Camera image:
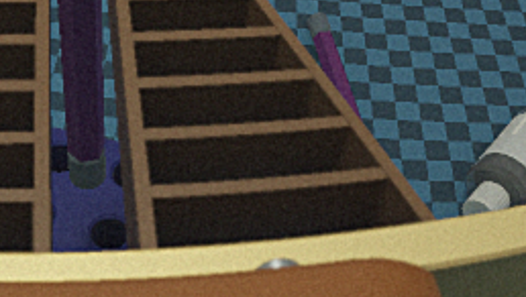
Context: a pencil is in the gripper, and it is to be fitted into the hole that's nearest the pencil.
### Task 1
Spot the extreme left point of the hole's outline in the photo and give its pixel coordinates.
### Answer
[90, 232]

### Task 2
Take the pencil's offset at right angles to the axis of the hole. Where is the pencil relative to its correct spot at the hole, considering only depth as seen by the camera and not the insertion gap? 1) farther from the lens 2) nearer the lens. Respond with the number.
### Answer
2

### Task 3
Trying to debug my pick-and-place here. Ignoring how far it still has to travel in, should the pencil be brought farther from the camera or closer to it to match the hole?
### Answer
Farther

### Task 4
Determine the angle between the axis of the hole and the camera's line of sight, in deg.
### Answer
32

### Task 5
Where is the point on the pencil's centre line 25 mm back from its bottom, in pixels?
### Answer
[85, 120]

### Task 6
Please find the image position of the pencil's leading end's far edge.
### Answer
[87, 165]

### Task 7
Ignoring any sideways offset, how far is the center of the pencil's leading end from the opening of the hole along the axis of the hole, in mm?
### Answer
34.1 mm

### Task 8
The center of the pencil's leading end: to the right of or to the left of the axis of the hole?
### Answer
left

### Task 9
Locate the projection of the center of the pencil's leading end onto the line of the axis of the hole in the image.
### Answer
[109, 167]

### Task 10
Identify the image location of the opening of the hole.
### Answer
[109, 231]

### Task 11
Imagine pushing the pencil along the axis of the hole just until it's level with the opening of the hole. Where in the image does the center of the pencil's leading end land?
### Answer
[90, 241]

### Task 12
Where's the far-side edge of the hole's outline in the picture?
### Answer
[109, 216]

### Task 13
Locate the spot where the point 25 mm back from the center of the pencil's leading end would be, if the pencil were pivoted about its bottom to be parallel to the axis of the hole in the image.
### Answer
[85, 119]

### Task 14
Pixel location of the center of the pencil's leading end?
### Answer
[87, 177]
